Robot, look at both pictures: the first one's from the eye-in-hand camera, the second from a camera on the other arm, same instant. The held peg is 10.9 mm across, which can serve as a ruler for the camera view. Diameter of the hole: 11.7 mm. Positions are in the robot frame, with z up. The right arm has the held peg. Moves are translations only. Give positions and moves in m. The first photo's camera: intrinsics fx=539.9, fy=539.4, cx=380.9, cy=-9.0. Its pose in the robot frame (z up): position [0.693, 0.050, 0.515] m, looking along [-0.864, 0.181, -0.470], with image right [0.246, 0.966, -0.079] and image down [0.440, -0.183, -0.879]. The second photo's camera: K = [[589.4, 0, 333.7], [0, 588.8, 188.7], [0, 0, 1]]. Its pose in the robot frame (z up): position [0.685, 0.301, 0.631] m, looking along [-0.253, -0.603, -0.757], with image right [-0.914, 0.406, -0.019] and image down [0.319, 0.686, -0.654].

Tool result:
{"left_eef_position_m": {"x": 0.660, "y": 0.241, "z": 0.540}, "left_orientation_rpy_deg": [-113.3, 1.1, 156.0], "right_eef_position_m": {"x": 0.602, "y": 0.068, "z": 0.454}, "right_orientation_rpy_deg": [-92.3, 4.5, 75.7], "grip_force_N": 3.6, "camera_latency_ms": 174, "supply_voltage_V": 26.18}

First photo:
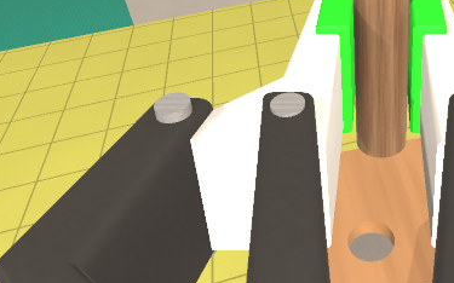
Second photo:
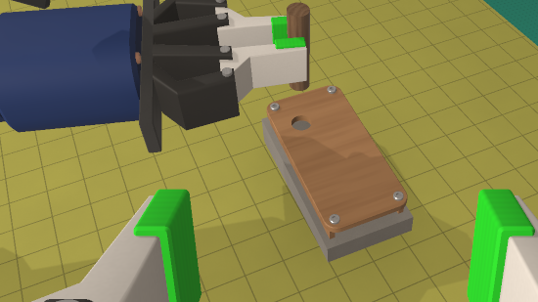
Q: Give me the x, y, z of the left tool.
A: {"x": 0.660, "y": 0.241, "z": 0.540}
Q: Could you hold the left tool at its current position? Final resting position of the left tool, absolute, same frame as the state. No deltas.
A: {"x": 0.660, "y": 0.241, "z": 0.540}
